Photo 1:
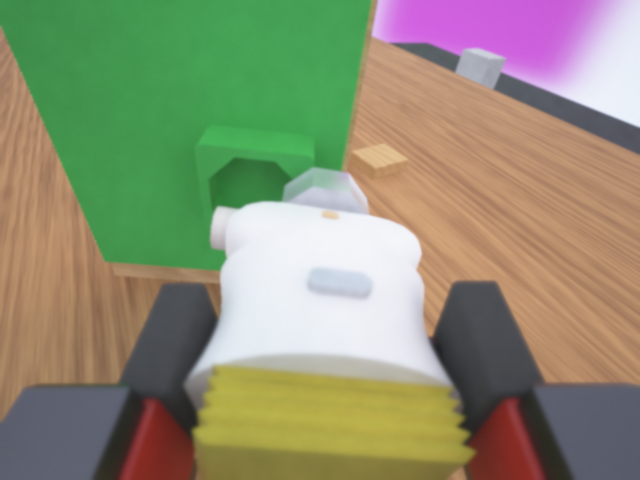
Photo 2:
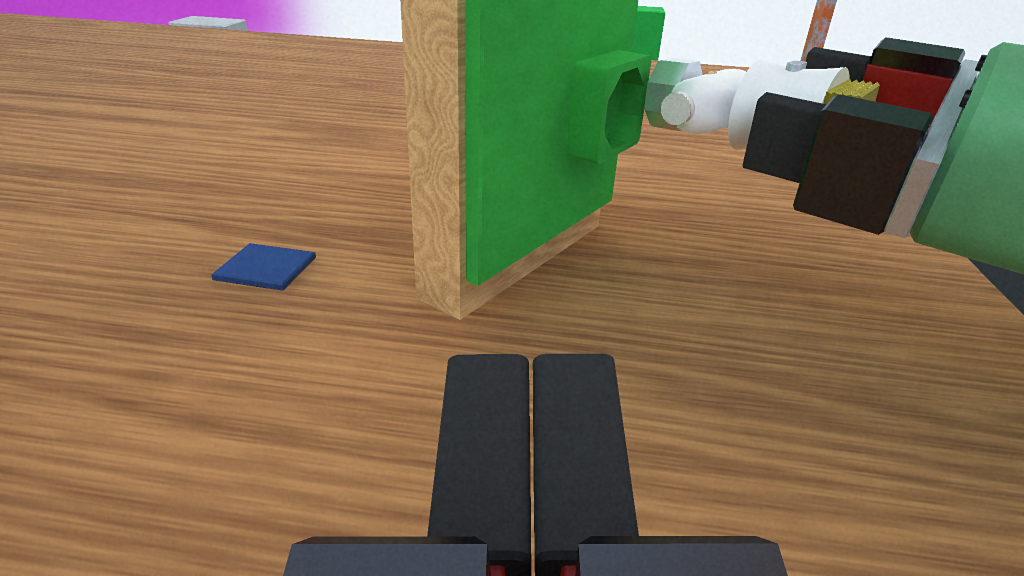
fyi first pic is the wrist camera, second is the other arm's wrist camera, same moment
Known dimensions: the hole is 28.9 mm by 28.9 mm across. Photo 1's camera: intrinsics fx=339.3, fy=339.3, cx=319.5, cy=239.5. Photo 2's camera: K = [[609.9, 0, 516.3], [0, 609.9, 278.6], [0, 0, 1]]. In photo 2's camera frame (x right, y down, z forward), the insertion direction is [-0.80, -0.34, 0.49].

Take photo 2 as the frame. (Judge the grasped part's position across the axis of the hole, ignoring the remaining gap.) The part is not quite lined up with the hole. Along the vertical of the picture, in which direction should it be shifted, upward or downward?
Downward
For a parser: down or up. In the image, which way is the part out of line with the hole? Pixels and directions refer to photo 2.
up
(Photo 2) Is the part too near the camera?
No
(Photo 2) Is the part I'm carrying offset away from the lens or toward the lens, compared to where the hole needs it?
It's offset away from the lens.
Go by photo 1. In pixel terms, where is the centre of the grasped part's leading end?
(323, 204)
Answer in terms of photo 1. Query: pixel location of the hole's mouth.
(255, 199)
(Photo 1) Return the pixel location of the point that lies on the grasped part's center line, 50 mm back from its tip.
(324, 339)
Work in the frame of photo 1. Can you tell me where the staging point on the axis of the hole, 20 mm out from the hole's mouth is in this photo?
(244, 240)
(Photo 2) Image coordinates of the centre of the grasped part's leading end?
(659, 91)
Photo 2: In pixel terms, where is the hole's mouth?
(624, 109)
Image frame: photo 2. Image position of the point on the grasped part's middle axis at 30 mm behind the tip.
(733, 102)
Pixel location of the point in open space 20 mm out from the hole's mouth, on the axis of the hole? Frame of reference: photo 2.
(674, 120)
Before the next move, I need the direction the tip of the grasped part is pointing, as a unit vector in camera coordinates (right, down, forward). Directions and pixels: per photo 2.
[-0.80, -0.29, 0.52]
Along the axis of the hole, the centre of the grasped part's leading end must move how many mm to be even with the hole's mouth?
3.3 mm
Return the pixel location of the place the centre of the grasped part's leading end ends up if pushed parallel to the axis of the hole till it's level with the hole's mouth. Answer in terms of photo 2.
(651, 90)
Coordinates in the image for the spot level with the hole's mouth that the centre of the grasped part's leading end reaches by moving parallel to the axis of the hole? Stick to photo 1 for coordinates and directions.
(323, 198)
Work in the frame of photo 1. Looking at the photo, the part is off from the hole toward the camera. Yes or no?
Yes
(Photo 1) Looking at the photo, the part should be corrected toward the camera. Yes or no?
No
